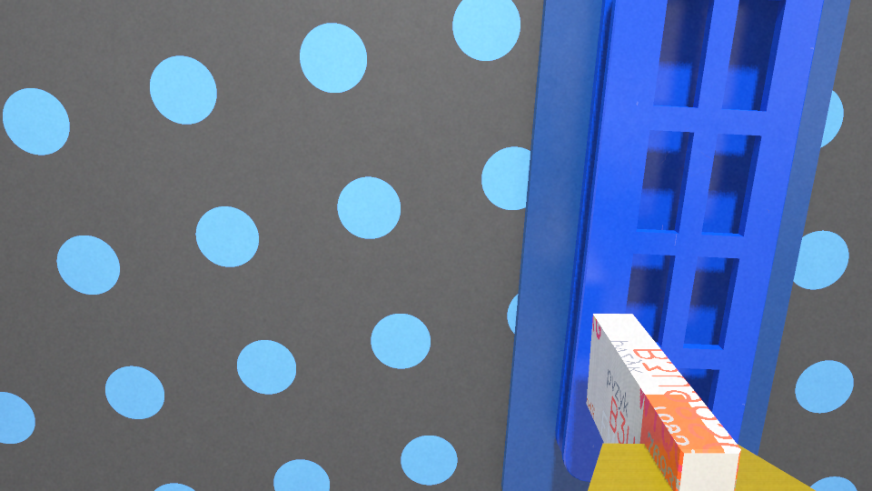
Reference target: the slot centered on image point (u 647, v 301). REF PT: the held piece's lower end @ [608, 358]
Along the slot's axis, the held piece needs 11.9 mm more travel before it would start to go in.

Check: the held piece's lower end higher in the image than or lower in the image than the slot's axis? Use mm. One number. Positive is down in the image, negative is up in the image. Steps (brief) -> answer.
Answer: Tip at [608, 358], slot at [647, 301]
Gap along the axis ≈ 11.9 mm
Pushed straight in, it lands at [596, 338]
Its miss has a component of 37.3 px down in the image
Scale that way ≈ 3.76 px/mm
Offset = 37.3 / 3.76 = 9.9 mm
Answer: 9.9

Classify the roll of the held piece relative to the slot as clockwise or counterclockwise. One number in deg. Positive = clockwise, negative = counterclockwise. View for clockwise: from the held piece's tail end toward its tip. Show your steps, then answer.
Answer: Across its tip, its midline runs from [591, 358] to [625, 358]
Matched to the slot, that would run from [591, 358] to [625, 359]
So it's rolled about 2° counterclockwise
Answer: -2

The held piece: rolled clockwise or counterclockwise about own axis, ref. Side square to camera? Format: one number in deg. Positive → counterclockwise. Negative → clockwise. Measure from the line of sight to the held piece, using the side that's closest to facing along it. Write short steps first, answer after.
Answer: Across its tip, its midline runs from [591, 358] to [625, 358]
Square to the camera, that would run from [593, 367] to [623, 350]
So it's rolled about 32° clockwise
Answer: -32

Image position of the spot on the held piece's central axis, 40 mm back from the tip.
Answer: [666, 455]

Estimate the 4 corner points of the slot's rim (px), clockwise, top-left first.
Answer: [633, 253], [675, 255], [661, 347], [620, 345]

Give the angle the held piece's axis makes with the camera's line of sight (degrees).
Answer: 29°

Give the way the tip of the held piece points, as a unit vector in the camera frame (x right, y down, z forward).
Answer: [-0.01, -0.27, 0.96]

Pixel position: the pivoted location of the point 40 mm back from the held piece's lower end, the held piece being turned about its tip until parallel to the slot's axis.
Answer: [666, 455]

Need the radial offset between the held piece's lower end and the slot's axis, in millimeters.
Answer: 15.6 mm
